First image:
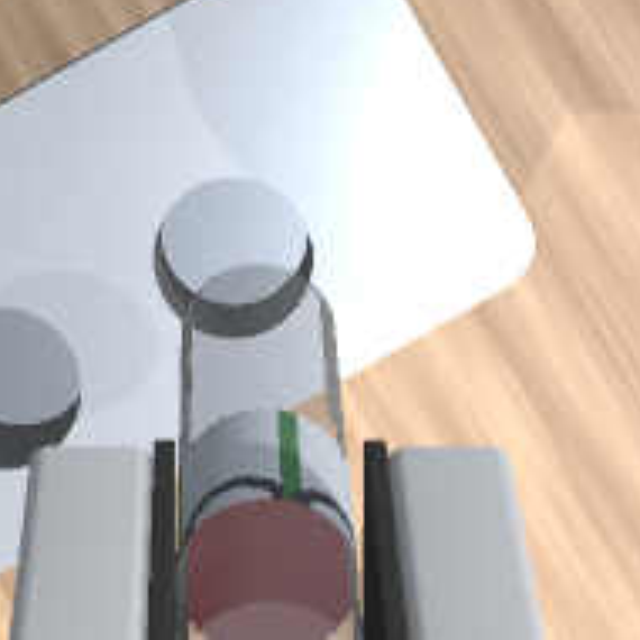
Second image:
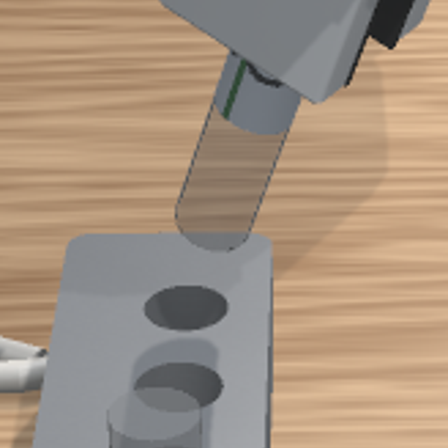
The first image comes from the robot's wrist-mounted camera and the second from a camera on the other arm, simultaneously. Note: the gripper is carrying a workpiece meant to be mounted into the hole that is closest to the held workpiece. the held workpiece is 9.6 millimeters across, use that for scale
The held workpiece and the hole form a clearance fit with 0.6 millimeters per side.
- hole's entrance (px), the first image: (233, 257)
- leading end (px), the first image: (258, 326)
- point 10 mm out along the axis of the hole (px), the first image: (232, 277)
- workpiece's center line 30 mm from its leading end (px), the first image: (268, 606)
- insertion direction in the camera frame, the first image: [0.01, 0.07, 1.00]
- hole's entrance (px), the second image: (186, 307)
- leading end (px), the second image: (210, 227)
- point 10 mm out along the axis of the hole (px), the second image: (183, 236)
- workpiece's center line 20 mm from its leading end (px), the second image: (257, 96)
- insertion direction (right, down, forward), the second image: [0.04, 0.75, 0.66]
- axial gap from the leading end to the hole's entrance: 11 mm
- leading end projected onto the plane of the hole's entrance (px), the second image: (212, 307)
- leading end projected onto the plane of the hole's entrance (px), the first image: (257, 301)
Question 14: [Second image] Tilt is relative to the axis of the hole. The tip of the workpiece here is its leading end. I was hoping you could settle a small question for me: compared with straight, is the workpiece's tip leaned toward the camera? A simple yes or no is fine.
No
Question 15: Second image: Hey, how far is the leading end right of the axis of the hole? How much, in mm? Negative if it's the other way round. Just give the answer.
3
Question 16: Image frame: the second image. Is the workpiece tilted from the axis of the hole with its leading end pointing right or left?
left
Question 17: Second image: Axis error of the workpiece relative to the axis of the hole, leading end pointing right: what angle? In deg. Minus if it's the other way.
-17
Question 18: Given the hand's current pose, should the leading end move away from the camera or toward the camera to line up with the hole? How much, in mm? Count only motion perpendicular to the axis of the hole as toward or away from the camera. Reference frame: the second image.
0 mm
